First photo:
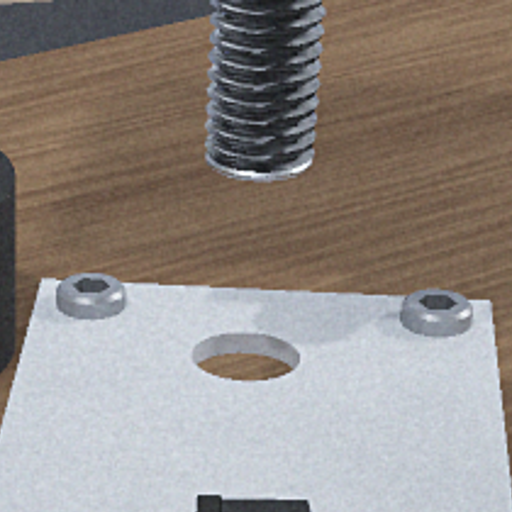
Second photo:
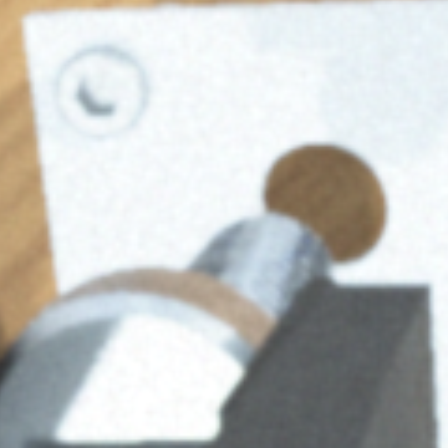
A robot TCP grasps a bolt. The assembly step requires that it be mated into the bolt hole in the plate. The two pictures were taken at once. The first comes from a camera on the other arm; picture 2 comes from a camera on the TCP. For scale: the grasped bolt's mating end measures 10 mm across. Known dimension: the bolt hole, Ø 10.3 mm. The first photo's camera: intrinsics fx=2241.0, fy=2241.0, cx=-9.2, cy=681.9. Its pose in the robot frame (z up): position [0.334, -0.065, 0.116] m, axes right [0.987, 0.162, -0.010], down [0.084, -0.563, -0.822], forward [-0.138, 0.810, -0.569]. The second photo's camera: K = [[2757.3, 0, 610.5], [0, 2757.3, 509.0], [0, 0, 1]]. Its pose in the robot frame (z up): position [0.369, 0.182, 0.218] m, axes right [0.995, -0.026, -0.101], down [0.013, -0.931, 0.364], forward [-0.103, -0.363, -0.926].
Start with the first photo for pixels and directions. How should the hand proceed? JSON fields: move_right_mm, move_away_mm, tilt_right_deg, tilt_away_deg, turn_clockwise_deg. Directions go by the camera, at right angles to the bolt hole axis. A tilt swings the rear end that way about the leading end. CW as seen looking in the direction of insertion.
{"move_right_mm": -0.1, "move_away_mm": -0.1, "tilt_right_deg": 0, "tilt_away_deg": 0, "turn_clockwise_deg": 0}
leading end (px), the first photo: (258, 161)
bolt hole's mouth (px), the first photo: (245, 356)
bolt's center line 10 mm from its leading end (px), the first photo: (265, 52)
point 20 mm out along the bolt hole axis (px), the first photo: (257, 154)
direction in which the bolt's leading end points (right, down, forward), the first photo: [0.01, 0.82, 0.57]
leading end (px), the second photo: (268, 280)
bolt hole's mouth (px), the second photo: (322, 207)
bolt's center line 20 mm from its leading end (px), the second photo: (199, 373)
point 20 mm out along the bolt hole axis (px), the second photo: (264, 284)
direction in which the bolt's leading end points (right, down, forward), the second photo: [0.10, -0.37, 0.93]
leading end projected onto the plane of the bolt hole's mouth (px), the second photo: (324, 206)
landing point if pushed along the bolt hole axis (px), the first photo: (246, 355)
